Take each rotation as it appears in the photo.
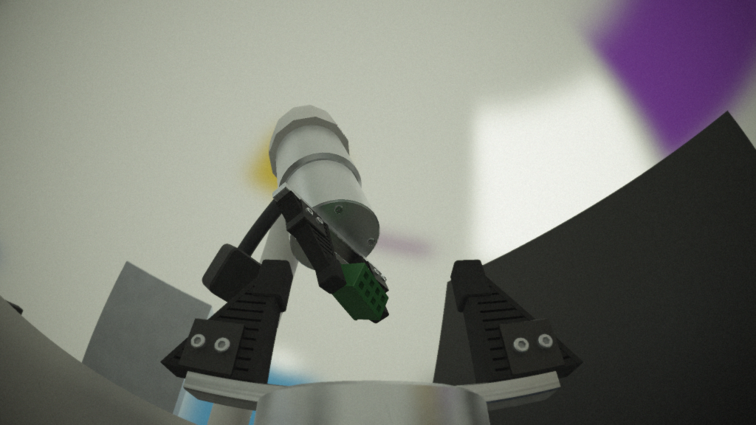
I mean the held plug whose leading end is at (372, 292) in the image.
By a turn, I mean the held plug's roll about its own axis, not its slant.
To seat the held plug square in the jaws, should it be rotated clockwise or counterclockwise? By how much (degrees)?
counterclockwise, 14°
